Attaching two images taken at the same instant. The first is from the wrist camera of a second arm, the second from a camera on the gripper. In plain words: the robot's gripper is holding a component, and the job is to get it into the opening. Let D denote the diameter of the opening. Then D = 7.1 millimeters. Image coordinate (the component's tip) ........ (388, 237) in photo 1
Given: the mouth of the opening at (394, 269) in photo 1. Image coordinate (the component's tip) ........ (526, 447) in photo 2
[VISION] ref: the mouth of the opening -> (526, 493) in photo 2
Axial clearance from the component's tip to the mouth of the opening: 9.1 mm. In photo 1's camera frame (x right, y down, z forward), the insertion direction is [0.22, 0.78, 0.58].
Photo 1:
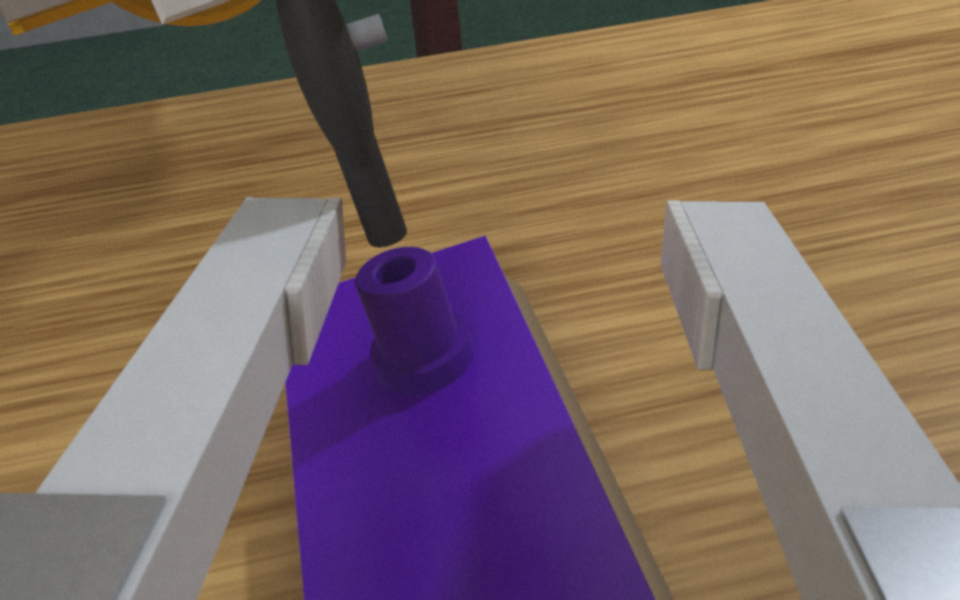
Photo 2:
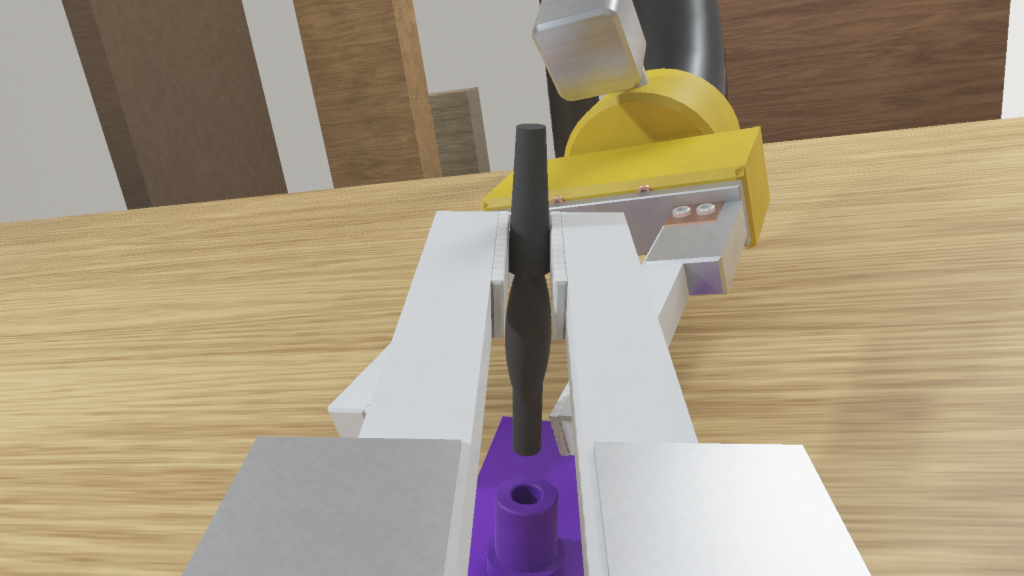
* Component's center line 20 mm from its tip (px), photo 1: (347, 124)
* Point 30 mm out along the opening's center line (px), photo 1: (340, 111)
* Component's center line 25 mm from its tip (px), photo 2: (528, 351)
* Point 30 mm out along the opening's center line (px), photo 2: (528, 374)
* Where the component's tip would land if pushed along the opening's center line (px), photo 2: (526, 481)
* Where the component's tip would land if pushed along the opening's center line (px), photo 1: (403, 281)
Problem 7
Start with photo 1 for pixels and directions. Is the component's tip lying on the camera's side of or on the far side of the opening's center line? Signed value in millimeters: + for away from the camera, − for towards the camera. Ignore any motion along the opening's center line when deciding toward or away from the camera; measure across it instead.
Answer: -4.5
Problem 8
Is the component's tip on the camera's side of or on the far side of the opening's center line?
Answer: Camera's side
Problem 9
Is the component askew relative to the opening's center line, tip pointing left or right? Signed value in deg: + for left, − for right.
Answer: -0.7
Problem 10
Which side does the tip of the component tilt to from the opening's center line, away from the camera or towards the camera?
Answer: Towards
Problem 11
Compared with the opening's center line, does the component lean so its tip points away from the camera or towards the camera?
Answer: Towards
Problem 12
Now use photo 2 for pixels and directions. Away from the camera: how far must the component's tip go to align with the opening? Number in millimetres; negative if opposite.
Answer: -4.6
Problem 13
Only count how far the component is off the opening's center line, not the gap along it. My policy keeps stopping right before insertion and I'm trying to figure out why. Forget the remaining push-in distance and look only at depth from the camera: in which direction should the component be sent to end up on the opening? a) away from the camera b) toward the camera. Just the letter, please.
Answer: b
